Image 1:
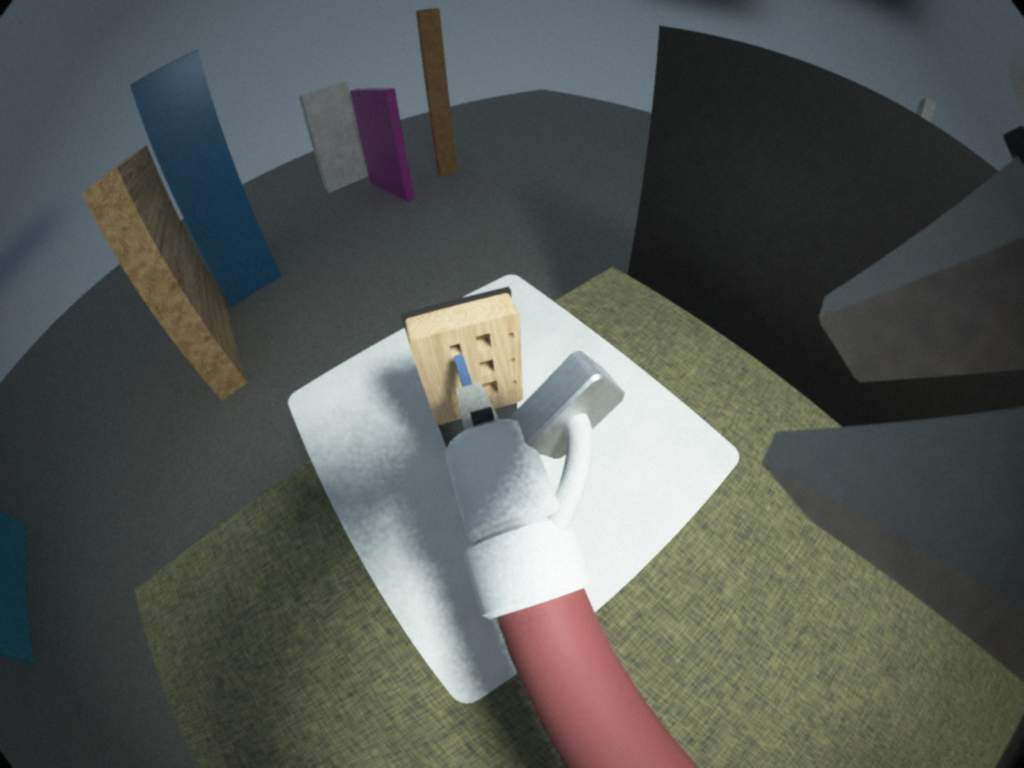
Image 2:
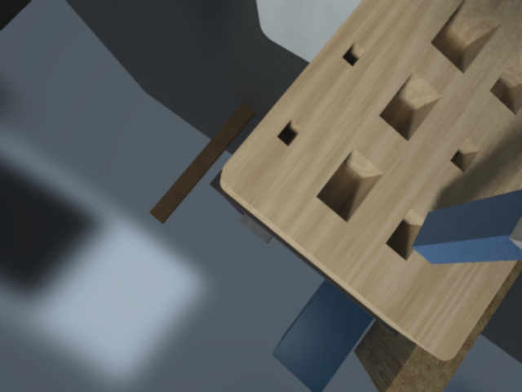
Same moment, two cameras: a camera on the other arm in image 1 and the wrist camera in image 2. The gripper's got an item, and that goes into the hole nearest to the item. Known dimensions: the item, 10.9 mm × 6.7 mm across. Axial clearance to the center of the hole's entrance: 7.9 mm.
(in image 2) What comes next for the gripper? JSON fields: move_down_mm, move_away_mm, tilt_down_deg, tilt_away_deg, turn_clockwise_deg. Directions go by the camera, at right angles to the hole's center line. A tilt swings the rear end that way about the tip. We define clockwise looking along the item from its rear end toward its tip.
{"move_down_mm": -0.1, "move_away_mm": 0.0, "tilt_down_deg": 13, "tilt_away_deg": -6, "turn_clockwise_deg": 0}
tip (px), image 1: [458, 357]
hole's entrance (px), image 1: [456, 350]
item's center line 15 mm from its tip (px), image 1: [464, 375]
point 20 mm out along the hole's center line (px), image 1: [462, 370]
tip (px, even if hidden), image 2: [428, 237]
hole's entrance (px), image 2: [408, 234]
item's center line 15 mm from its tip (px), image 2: [486, 229]
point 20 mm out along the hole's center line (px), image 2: [467, 243]
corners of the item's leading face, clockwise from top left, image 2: [427, 215], [443, 229], [429, 260], [412, 246]
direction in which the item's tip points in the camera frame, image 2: [-0.28, 0.24, 0.93]
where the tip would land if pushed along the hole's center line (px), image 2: [408, 235]
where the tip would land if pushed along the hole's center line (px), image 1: [455, 350]
